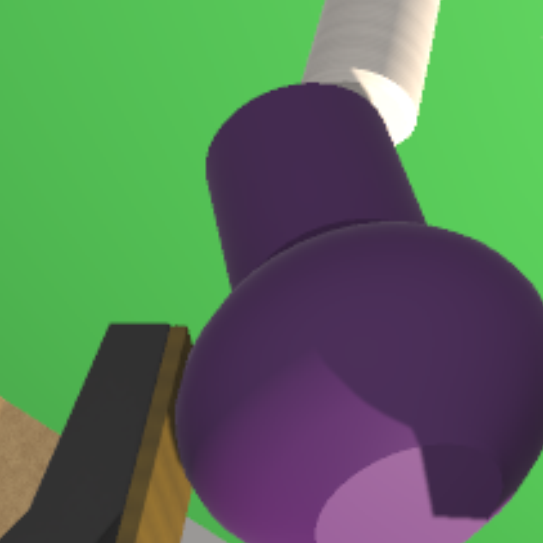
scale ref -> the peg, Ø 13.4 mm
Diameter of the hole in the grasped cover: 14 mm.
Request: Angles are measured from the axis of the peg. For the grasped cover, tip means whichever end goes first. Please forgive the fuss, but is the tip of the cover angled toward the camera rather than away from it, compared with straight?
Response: No

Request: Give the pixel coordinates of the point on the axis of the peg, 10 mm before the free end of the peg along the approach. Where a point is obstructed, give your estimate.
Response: (337, 188)

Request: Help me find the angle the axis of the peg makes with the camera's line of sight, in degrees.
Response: 50

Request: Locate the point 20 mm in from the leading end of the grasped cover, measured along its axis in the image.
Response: (340, 287)

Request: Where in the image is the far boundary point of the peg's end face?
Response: (346, 148)

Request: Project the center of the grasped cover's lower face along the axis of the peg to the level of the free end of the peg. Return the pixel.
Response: (310, 112)

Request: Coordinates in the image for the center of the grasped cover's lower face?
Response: (298, 156)

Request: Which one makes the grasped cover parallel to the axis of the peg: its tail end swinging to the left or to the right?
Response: Left

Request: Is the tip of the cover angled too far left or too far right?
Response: Too far left

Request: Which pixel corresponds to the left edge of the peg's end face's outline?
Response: (304, 104)

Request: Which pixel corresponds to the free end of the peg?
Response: (355, 117)

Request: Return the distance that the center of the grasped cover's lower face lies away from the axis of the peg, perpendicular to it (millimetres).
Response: 4.9
